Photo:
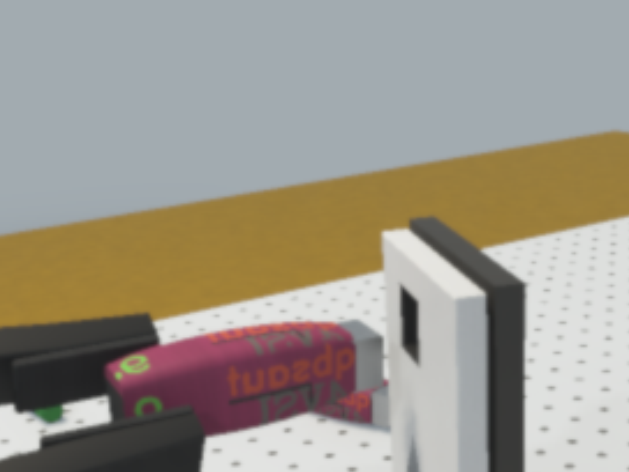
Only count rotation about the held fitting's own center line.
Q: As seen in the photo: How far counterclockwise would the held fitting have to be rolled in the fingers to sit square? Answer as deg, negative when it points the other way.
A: -25.6
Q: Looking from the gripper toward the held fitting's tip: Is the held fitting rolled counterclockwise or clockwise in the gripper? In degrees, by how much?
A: counterclockwise, 25.6 degrees
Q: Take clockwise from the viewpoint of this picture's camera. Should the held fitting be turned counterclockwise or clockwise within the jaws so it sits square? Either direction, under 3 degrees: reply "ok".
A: clockwise
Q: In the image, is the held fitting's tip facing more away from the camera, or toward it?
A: away
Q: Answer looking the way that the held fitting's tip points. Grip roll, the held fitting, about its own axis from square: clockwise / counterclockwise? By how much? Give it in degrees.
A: counterclockwise, 25.6 degrees
